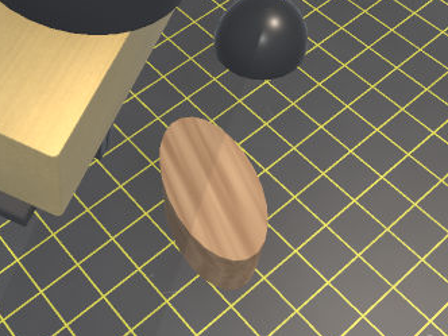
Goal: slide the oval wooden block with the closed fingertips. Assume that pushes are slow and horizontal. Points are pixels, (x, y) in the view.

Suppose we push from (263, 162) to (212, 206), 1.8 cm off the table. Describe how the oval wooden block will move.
It slides along with almost no turn.
